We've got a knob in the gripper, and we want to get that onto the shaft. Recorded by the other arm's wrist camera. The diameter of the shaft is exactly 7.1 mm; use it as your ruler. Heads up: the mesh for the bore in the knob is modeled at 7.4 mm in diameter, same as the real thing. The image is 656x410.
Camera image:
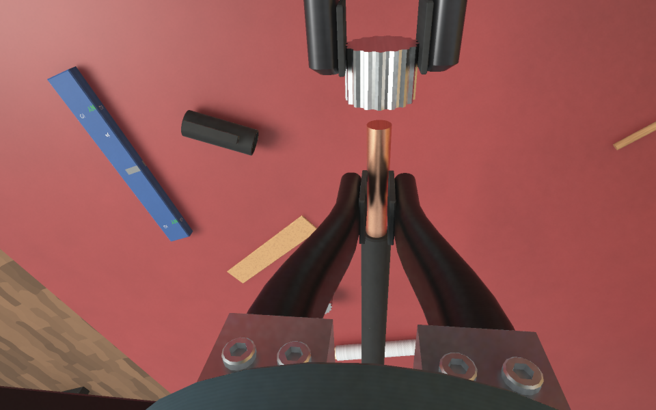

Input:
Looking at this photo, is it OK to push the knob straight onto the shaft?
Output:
Yes. It's lined up and straight, so push it straight on.
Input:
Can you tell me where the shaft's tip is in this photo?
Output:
x=379, y=124
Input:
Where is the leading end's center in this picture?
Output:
x=379, y=98
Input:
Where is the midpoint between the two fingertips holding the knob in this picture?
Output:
x=381, y=67
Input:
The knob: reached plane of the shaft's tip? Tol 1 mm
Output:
No
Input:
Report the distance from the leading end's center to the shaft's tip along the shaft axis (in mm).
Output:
8
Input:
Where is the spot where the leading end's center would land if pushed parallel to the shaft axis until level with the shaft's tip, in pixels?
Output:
x=379, y=124
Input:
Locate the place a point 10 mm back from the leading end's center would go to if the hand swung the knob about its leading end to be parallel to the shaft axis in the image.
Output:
x=380, y=59
